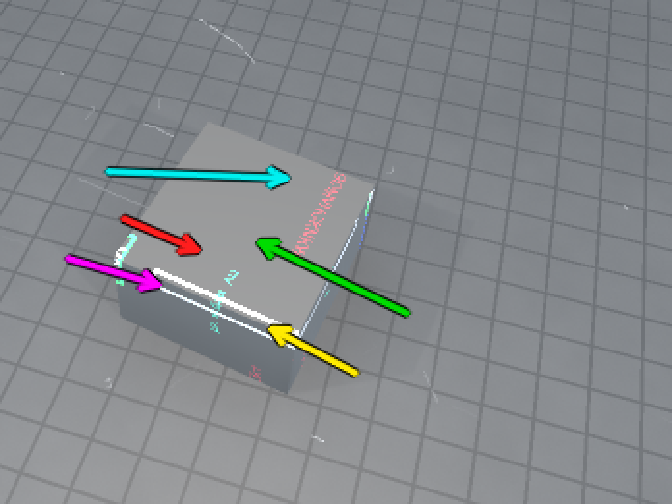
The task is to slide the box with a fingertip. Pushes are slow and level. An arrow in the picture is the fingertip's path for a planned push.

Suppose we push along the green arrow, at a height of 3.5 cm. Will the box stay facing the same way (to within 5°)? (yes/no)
yes
